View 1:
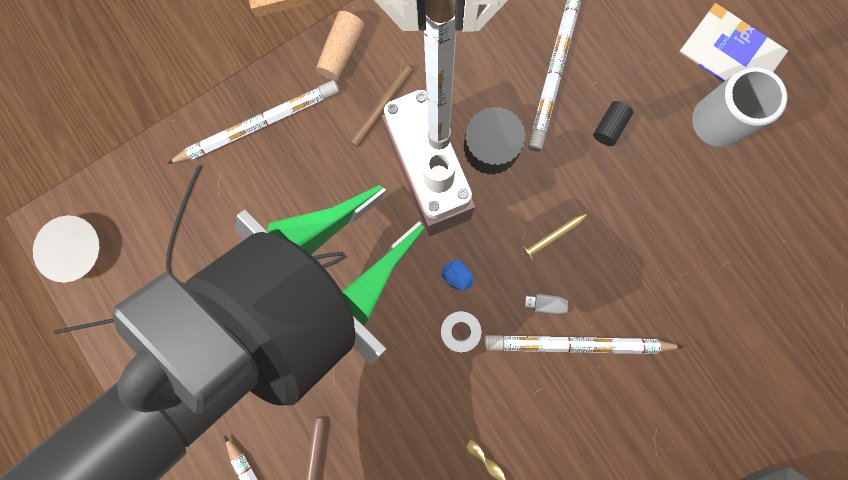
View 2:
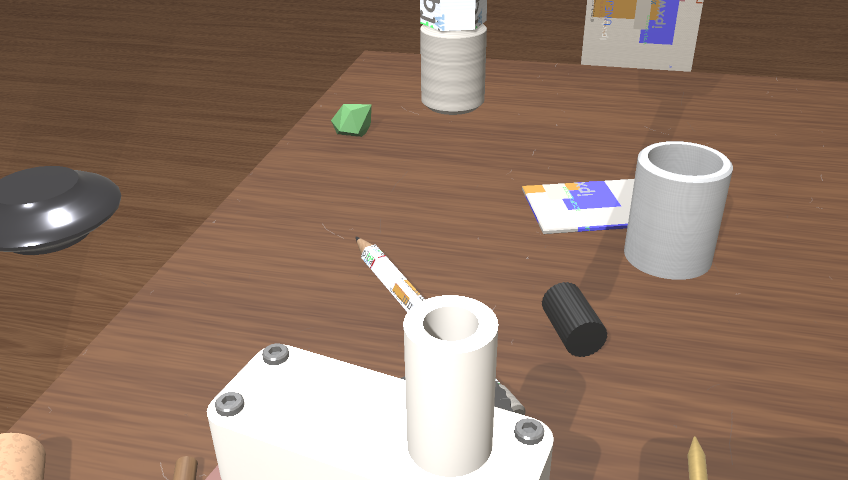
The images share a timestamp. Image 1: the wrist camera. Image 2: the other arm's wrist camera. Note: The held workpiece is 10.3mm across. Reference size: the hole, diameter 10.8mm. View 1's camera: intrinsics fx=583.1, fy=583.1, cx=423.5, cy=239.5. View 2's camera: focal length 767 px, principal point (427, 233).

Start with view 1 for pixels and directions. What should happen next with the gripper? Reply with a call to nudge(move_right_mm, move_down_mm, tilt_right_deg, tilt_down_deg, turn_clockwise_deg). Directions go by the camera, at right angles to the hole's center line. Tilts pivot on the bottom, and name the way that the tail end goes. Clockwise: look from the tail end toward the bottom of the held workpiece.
nudge(0.0, 0.0, 0, 0, 0)
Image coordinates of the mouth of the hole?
(439, 164)
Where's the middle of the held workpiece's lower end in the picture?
(439, 139)
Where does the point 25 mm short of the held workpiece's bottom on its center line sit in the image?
(439, 122)
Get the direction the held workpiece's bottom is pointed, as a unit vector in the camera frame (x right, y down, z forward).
[0.02, 0.13, 0.99]
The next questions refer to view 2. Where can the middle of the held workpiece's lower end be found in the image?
(452, 105)
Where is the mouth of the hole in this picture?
(450, 323)
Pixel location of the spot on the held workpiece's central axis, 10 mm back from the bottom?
(453, 44)
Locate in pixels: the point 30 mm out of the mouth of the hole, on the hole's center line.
(452, 185)
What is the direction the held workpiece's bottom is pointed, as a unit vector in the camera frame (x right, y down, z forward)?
[0.01, 0.85, 0.52]
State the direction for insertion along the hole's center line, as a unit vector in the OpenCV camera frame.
[0.01, 0.85, 0.52]
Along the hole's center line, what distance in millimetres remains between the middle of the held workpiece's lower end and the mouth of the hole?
44.8 mm
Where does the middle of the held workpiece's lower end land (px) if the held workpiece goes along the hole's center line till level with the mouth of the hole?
(450, 323)
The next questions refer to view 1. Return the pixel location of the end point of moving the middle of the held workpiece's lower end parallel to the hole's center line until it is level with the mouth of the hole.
(439, 164)
